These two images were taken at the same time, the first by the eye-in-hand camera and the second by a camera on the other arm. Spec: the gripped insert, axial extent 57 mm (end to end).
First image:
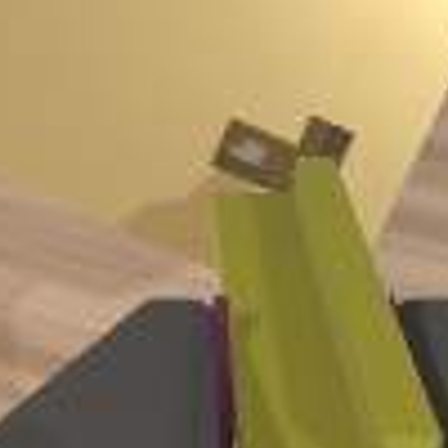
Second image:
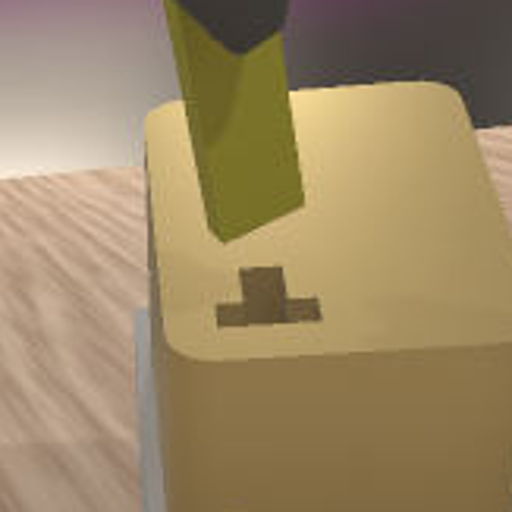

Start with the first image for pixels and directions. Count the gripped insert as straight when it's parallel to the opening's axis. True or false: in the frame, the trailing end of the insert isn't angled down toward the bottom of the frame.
False

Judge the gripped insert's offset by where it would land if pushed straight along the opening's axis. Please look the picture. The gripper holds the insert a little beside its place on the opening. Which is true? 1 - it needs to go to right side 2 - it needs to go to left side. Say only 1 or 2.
1

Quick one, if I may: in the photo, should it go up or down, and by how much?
Up, 2.7 mm

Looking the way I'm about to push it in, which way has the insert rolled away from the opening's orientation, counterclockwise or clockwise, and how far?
Counterclockwise, 24°.

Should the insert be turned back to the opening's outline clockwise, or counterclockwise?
clockwise
